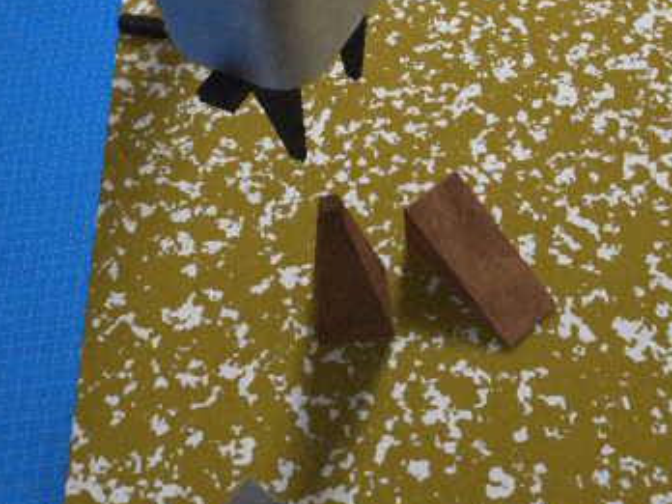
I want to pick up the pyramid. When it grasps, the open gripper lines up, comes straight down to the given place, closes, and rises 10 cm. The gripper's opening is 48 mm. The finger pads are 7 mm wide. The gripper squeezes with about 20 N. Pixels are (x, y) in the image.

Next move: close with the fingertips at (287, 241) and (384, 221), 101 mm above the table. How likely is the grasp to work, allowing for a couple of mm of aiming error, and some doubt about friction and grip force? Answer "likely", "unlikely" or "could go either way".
likely
